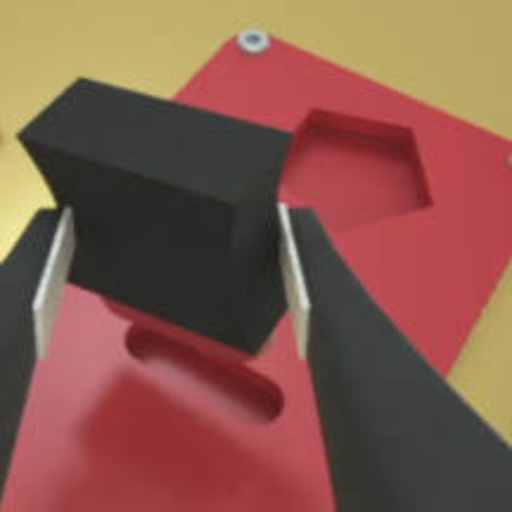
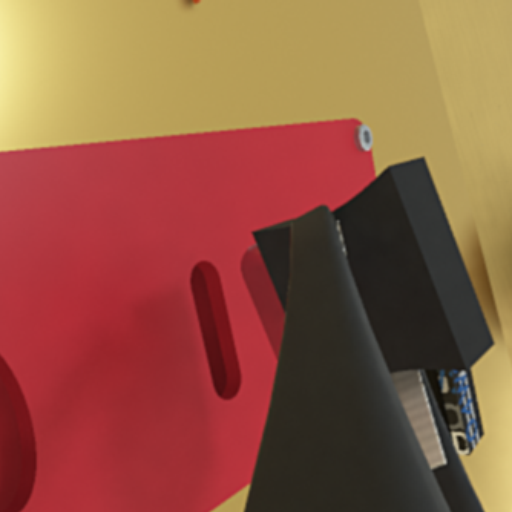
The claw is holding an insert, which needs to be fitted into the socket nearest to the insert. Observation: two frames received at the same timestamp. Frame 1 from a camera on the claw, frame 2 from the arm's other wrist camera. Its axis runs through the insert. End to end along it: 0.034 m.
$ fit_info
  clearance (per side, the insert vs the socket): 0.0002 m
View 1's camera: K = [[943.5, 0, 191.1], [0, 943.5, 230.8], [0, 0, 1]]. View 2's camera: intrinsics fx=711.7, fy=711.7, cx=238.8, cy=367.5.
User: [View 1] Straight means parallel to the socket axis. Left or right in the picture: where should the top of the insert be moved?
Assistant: Right
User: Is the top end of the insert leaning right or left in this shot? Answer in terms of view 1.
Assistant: Left.
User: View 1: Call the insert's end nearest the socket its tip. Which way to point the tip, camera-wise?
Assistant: Away from the camera.
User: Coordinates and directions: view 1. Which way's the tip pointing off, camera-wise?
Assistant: Toward the camera.
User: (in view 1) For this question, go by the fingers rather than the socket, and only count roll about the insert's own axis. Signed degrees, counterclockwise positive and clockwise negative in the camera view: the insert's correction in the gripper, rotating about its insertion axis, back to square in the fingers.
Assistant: 32°
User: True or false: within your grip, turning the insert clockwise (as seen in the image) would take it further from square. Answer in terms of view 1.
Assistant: True
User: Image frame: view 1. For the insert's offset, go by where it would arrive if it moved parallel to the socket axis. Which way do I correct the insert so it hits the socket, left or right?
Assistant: right
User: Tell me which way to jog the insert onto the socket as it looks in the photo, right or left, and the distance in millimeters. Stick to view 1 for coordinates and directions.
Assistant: Right, 3.2 millimeters
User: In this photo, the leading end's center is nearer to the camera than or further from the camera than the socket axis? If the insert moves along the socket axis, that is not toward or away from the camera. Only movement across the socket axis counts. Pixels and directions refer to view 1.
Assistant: nearer
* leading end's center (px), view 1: (185, 317)
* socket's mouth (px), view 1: (202, 369)
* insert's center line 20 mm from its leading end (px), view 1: (166, 219)
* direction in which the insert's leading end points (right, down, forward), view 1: [0.12, 0.72, 0.68]
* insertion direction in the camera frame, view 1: [-0.03, 0.62, 0.79]
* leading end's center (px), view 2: (275, 321)
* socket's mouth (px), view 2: (216, 331)
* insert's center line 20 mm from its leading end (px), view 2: (367, 288)
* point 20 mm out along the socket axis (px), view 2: (296, 325)
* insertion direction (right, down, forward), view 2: [-0.77, 0.02, 0.64]
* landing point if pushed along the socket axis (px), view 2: (204, 326)
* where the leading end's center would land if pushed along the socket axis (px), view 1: (182, 377)
